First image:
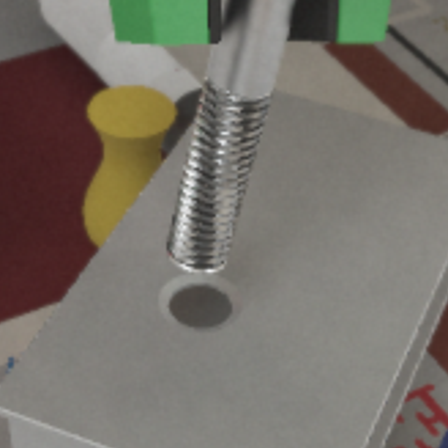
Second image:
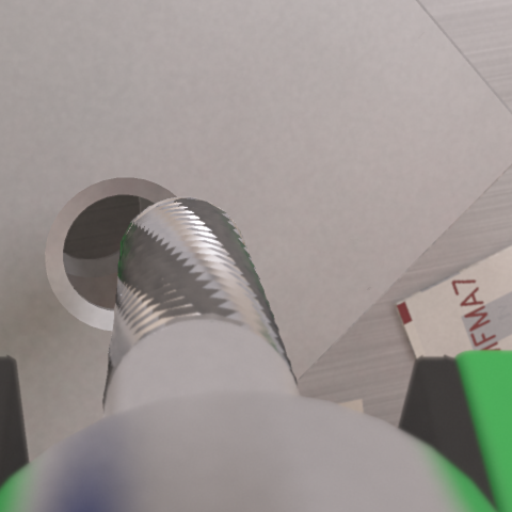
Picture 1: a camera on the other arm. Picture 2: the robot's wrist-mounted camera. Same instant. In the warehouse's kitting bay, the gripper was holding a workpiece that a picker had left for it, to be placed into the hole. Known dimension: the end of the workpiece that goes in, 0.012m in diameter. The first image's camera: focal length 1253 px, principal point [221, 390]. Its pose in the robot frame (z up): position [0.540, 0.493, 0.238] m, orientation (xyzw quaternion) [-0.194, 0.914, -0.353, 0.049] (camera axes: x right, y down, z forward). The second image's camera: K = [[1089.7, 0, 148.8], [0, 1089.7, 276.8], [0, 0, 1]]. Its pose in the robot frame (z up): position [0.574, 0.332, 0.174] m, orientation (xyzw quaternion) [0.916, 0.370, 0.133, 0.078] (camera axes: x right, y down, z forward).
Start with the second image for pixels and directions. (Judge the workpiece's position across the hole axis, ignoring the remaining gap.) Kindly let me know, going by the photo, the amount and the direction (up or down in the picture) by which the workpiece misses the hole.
Up, 3.5 mm

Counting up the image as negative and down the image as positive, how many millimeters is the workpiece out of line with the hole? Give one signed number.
-3.5 mm

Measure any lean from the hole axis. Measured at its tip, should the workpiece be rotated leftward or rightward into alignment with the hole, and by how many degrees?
Leftward, 10.7°

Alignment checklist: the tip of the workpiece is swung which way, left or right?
right

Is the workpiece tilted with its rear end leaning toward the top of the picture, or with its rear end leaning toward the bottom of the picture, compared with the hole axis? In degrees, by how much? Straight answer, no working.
1.1 deg down

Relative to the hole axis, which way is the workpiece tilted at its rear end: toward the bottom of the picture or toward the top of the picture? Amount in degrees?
1.1 deg down
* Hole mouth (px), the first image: [200, 301]
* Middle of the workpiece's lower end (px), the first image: [196, 255]
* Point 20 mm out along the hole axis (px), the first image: [204, 225]
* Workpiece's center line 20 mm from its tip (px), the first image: [218, 166]
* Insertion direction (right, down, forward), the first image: [-0.05, 0.66, 0.75]
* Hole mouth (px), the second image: [124, 255]
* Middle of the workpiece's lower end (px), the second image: [183, 256]
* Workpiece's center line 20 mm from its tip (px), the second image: [191, 322]
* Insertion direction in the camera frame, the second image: [-0.19, -0.24, 0.95]
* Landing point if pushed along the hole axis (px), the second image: [150, 222]
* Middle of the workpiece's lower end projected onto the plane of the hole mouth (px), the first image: [193, 316]

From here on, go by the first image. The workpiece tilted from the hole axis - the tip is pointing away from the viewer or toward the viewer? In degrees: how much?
5.4 deg toward

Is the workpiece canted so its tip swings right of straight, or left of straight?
Left

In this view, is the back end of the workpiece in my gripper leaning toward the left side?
No

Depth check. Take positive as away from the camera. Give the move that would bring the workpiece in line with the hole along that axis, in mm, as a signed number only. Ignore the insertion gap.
+4.3
